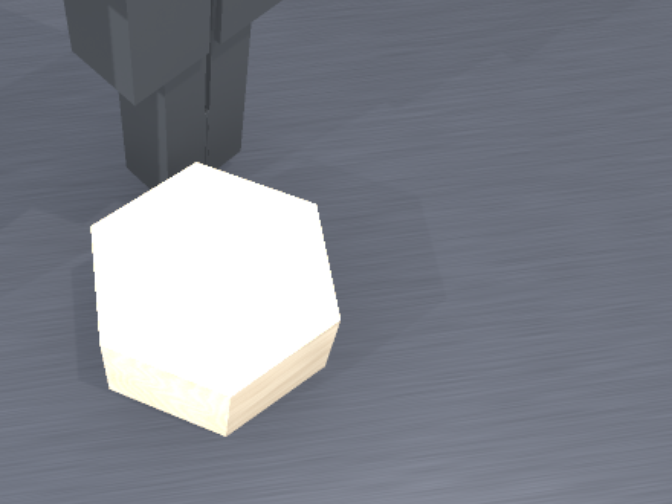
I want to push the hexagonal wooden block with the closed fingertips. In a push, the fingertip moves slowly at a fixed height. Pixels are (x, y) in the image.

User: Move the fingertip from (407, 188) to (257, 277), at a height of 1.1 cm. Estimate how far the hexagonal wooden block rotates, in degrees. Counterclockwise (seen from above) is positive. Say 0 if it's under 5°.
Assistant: 0
